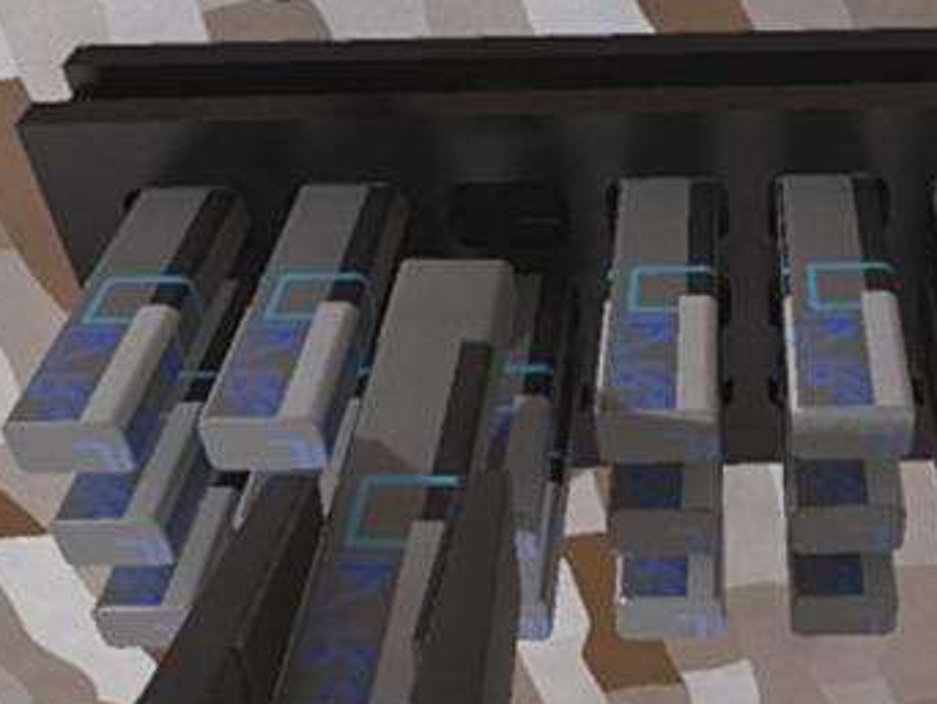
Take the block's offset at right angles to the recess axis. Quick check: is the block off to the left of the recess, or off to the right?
It's off to the left.
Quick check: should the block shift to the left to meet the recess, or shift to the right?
It should shift to the right.
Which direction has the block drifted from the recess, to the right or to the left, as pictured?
It has drifted to the left.
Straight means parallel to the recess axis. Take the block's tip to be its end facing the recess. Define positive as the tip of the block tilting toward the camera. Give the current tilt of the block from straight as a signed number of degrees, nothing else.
6
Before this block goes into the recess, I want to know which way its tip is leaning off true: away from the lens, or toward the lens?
Toward the lens
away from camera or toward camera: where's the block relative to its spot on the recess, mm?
toward camera, 4.9 mm
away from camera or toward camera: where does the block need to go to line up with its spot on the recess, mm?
away from camera, 4.9 mm
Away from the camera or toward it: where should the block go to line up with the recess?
Away from it
